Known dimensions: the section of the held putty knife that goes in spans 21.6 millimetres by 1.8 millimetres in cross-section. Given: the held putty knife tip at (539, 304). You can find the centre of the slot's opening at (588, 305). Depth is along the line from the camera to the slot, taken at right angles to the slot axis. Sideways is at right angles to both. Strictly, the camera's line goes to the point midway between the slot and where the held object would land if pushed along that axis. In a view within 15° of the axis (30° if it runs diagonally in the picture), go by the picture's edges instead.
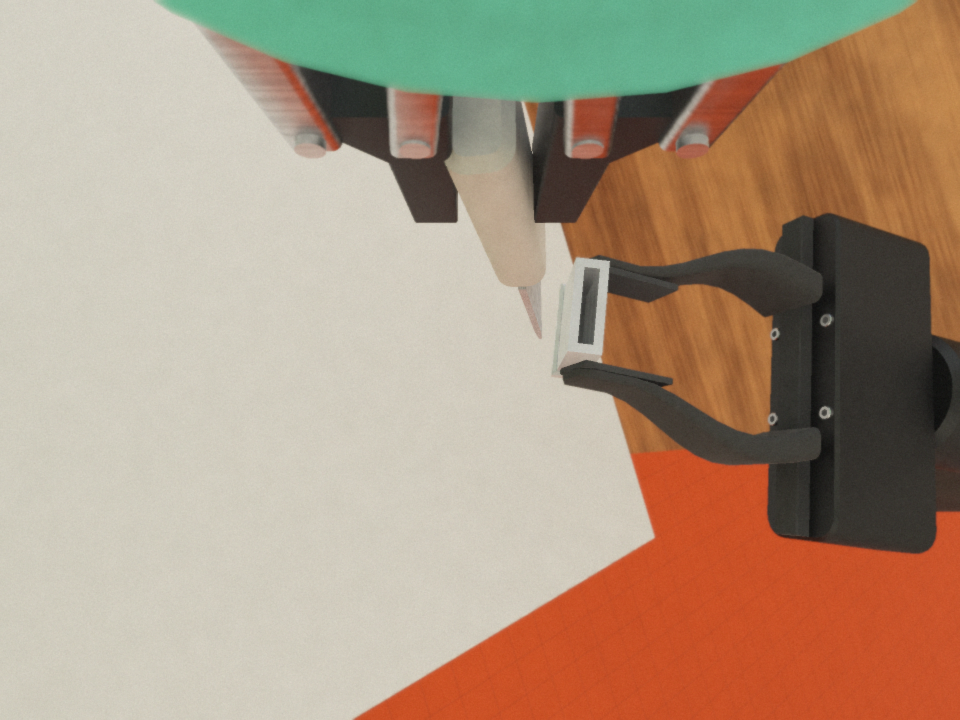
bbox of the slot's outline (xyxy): [577, 266, 600, 344]
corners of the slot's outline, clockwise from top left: (584, 266), (600, 268), (593, 344), (577, 343)
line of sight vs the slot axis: 20°
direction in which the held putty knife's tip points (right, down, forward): [0.18, 0.22, 0.96]
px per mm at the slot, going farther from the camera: 3.1
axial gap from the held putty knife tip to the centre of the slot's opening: 0.005 m
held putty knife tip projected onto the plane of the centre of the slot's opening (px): (538, 309)
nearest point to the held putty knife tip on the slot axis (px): (591, 300)
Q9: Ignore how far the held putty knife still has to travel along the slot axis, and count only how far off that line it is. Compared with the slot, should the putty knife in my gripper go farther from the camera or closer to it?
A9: It should go farther from the camera.
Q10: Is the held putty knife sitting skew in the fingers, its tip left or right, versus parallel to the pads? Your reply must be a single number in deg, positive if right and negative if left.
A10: 10
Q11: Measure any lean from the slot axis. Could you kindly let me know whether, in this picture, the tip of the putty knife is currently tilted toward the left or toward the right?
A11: The tip is tilted toward the right.
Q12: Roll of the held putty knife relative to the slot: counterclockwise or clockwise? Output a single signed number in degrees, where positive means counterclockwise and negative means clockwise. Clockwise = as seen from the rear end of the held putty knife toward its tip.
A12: 7
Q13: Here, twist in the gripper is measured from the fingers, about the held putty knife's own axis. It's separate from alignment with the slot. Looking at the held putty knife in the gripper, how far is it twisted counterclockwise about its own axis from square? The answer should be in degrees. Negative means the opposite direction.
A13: 0
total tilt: 11°
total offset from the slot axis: 0.016 m
